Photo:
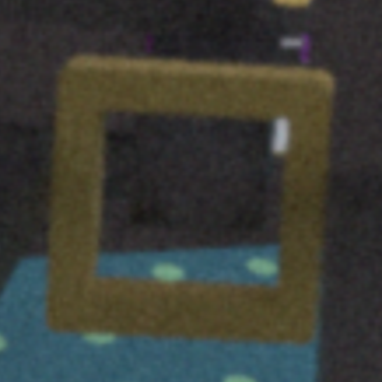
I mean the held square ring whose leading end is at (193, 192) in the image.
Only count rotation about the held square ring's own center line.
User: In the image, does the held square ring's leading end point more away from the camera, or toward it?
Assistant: Away
